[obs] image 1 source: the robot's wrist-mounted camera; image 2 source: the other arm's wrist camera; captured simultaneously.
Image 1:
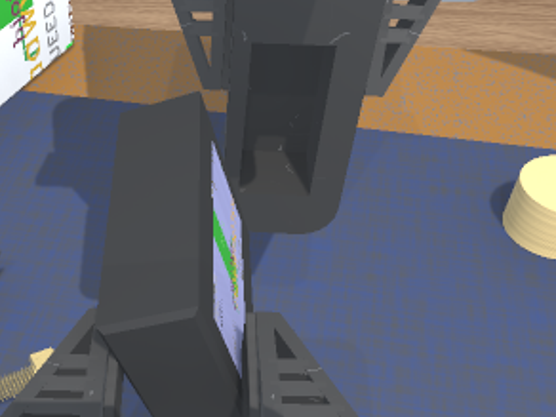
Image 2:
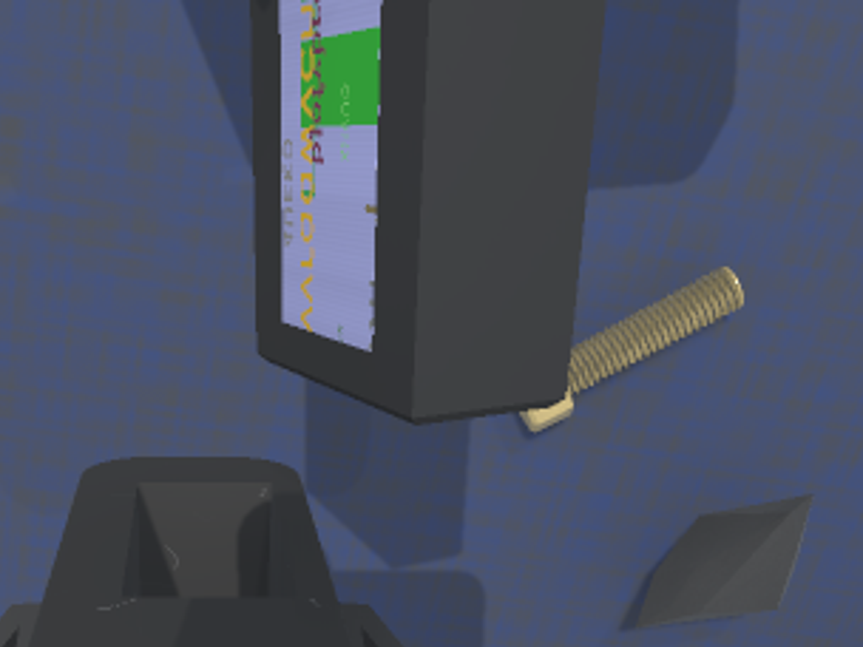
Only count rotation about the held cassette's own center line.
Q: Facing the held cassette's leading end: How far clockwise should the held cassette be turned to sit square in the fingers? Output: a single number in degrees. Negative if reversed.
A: -19
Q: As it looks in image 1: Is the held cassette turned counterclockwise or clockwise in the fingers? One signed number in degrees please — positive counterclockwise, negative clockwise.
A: 19
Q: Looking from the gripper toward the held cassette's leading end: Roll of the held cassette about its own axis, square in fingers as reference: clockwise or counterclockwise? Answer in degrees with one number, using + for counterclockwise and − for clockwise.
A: 19
